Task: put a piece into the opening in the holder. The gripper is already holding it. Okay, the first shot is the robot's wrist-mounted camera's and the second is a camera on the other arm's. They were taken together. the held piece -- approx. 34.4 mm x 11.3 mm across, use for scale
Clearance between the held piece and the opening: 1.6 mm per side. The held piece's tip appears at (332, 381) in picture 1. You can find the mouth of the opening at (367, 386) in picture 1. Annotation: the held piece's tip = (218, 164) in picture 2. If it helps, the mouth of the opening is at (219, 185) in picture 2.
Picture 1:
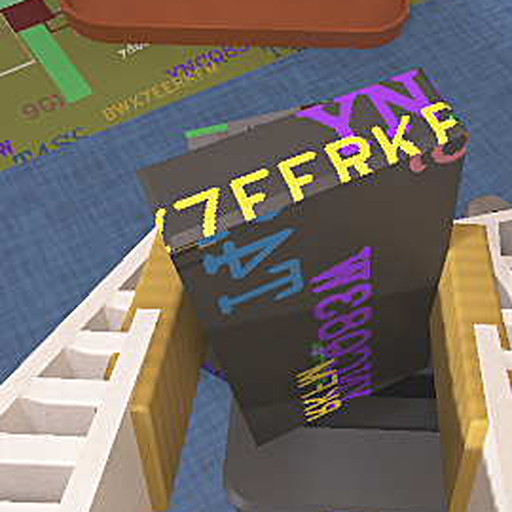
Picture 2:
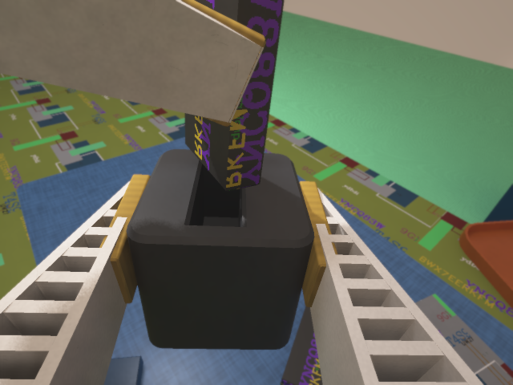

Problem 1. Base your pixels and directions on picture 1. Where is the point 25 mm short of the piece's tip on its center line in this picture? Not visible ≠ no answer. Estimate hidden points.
(325, 322)
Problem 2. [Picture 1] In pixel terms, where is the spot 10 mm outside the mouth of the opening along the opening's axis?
(369, 367)
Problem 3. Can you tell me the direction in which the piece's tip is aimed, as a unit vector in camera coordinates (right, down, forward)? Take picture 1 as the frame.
[0.02, 0.54, 0.84]
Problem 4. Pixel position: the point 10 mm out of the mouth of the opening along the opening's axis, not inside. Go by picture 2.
(219, 157)
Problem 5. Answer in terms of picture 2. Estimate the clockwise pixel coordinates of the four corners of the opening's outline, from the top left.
(202, 157), (241, 158), (242, 224), (188, 222)
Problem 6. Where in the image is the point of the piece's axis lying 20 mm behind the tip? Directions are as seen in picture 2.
(221, 104)
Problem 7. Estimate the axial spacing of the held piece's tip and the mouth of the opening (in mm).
4.0
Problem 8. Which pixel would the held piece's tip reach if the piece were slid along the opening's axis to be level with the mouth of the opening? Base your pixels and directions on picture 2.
(218, 174)
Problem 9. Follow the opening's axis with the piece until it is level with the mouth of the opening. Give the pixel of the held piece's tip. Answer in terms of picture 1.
(332, 388)
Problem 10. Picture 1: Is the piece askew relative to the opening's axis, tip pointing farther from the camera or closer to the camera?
closer
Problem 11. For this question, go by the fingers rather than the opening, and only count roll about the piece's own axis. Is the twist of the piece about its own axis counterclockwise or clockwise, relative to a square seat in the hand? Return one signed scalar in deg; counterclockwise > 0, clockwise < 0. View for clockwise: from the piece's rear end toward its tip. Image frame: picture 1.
27
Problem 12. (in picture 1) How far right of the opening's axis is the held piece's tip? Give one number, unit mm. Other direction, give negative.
-6.6
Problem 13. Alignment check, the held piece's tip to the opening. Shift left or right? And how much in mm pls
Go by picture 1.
6.6 mm right
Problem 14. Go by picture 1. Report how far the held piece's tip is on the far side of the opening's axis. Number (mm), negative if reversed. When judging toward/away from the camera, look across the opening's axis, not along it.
-0.8
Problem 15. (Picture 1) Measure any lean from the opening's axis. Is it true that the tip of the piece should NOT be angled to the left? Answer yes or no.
no
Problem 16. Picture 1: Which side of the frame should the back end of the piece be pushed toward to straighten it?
Right
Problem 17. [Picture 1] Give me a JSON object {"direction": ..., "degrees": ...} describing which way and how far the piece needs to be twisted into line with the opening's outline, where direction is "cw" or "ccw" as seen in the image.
{"direction": "cw", "degrees": 27}
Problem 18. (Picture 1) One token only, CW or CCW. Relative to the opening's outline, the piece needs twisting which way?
CW
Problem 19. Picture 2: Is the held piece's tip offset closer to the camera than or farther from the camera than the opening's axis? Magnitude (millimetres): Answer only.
6.6 mm farther
